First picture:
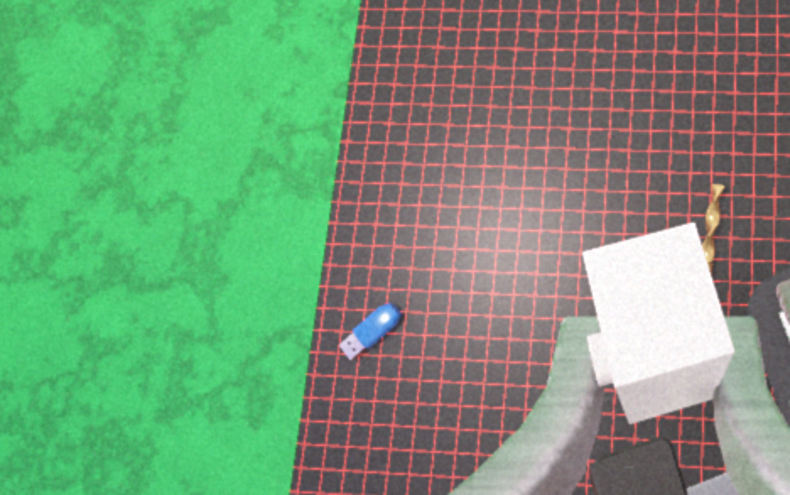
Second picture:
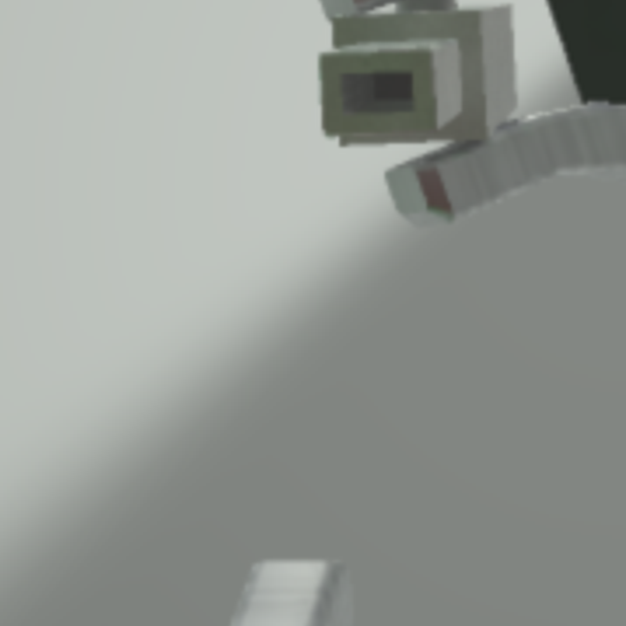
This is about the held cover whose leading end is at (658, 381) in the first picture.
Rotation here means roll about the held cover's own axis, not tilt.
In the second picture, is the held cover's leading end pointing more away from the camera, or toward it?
toward
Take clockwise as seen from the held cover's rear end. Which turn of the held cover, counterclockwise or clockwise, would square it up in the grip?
clockwise
